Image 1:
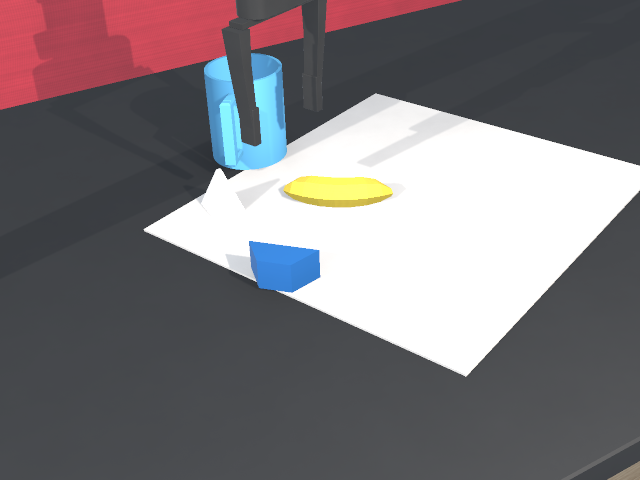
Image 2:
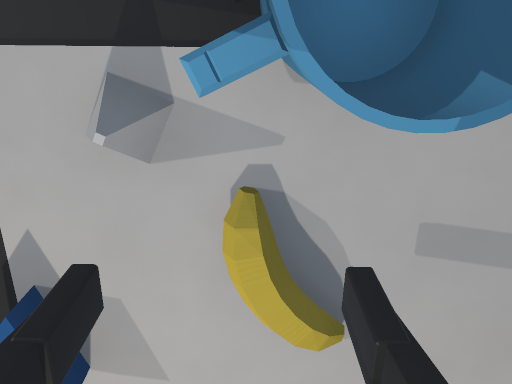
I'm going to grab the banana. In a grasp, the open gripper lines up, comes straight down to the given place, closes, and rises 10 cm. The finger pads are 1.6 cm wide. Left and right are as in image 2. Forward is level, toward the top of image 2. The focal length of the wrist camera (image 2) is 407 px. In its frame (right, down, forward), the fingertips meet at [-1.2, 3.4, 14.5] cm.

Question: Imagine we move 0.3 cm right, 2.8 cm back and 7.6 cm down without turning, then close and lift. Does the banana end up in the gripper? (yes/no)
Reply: yes

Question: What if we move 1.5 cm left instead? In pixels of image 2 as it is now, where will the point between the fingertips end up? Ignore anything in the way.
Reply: [181, 288]

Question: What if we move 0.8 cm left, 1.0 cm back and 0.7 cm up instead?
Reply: [198, 325]

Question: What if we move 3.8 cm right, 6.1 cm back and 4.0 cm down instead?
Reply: [307, 347]

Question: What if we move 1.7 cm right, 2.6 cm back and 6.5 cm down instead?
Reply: [265, 260]

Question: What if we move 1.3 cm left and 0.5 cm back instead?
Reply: [186, 300]

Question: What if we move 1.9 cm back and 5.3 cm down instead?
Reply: [231, 258]

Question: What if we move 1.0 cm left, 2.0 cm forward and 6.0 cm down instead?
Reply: [209, 180]

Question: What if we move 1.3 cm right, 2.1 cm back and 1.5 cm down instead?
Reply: [259, 311]
